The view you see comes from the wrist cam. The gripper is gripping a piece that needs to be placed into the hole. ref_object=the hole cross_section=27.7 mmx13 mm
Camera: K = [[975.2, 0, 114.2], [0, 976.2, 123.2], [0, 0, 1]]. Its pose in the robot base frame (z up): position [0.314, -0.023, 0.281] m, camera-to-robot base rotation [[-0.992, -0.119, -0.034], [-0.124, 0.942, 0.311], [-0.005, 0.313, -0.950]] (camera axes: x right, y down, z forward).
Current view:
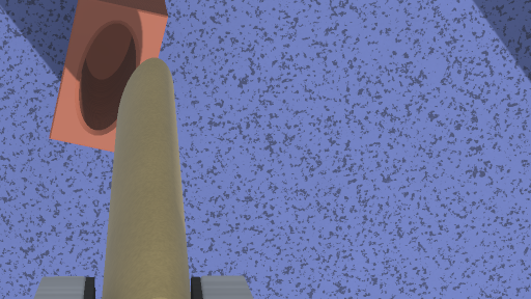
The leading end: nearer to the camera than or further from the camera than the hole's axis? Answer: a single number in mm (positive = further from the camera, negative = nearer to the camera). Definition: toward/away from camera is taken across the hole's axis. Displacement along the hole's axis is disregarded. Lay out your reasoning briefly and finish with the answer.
Leading end at (145, 112), hole at (107, 78)
Gap along the axis ≈ 14.8 mm
Pushed straight in, it lands at (143, 94)
Its miss has a component of 16.2 px further from the camera
Scale that way ≈ 3.95 px/mm
Offset = 16.2 / 3.95 = 4.1 mm
So: +4.1
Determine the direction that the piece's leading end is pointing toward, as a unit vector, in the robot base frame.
[-0.02, -0.04, -1.00]
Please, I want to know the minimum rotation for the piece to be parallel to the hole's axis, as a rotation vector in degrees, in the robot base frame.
[2, -1, 0]
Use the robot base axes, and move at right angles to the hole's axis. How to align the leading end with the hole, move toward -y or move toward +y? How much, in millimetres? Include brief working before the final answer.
Move to the right ≈ -8.8 mm, along [-0.99, -0.15, 0.00]
Move further from the camera ≈ -4.1 mm, along [-0.15, 0.99, 0.00]
y: -8.8 × -0.15 + -4.1 × 0.99 = -2.7 mm
So: 2.7 mm -y
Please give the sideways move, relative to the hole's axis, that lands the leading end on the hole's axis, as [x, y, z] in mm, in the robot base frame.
[9.3, -2.8, 0.0]
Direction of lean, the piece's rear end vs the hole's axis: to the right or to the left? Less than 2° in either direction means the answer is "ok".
ok
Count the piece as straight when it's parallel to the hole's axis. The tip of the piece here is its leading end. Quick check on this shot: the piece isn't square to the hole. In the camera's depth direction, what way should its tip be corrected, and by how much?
Away from the camera, 2°
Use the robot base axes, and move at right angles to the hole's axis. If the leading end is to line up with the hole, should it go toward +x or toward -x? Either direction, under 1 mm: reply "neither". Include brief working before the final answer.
Move to the right ≈ -8.8 mm, along [-0.99, -0.15, 0.00]
Move further from the camera ≈ -4.1 mm, along [-0.15, 0.99, 0.00]
x: -8.8 × -0.99 + -4.1 × -0.15 = 9.3 mm
So: +x
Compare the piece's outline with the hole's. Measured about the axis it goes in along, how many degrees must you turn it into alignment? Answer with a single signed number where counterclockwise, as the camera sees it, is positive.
-2 degrees
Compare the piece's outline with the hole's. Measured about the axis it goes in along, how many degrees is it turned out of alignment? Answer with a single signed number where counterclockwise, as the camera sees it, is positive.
+2 degrees
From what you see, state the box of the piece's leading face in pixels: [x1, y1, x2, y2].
[118, 59, 171, 163]
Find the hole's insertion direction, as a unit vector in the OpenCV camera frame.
[0.00, -0.31, 0.95]
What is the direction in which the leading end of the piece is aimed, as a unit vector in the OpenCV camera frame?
[0.03, -0.35, 0.94]
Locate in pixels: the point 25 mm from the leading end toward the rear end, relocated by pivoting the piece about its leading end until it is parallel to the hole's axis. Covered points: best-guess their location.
(148, 149)
